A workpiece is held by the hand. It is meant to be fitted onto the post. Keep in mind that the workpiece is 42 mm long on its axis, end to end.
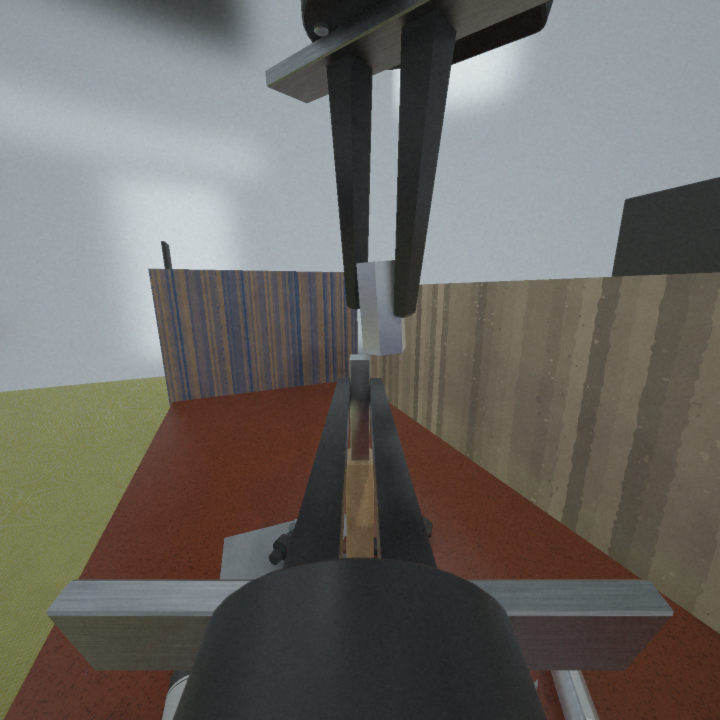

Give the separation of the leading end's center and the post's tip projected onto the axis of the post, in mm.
1.0
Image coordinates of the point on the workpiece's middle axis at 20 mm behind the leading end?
(382, 309)
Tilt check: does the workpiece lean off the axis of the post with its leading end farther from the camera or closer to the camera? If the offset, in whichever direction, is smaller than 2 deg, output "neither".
neither
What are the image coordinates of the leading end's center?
(384, 350)
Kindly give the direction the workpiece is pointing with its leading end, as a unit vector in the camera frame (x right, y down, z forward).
[0.08, 0.96, 0.28]
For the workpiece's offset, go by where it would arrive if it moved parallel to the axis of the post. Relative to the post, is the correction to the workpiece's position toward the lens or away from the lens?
Toward the lens
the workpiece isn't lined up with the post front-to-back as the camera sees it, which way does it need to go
forward, toward the camera
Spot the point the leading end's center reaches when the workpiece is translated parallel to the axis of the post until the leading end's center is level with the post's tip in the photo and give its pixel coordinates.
(384, 352)
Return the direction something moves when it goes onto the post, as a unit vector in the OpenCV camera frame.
[0.00, 0.96, 0.27]
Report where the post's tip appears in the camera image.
(359, 357)
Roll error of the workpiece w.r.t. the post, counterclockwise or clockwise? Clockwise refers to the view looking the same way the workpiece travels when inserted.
Clockwise
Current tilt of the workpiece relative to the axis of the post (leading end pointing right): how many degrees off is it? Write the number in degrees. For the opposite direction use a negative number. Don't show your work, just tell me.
4
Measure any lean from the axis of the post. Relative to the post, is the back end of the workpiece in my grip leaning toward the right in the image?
No
